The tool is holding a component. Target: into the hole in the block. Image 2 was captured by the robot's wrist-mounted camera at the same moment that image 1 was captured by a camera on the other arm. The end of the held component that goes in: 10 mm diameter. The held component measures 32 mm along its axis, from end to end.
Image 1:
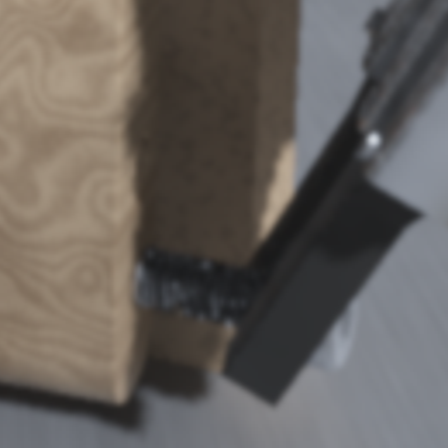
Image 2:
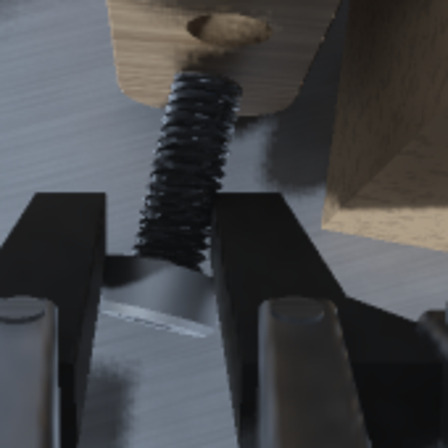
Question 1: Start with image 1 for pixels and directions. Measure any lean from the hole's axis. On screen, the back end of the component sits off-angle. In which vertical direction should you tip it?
Up

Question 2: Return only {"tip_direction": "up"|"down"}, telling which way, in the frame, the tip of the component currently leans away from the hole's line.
{"tip_direction": "up"}

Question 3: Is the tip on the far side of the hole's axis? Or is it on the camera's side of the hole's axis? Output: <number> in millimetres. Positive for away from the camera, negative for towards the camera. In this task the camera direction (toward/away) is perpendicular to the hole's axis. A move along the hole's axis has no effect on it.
+5.8

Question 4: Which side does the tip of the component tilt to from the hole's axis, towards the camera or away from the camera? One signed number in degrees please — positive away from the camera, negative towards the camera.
+7

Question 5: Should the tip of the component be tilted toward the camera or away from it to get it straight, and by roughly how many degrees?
Toward the camera, 7°
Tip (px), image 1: (143, 274)
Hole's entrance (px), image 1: (141, 171)
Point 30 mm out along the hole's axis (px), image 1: (334, 196)
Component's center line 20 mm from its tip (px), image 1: (265, 302)
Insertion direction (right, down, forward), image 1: [-0.94, -0.08, 0.34]
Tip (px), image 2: (208, 82)
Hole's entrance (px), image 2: (229, 30)
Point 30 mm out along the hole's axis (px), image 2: (211, 287)
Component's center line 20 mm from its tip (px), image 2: (175, 226)
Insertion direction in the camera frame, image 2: [0.09, -0.94, 0.33]
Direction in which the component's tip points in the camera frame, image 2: [0.23, -0.92, 0.32]
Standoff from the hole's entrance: 1.2 mm
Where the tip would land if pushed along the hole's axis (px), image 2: (208, 74)
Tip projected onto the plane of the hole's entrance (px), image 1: (136, 273)

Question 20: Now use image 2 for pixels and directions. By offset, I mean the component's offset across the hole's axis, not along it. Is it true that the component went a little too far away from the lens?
Yes

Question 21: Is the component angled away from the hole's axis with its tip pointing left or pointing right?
Right

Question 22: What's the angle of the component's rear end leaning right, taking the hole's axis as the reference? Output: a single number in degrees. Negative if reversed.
-8
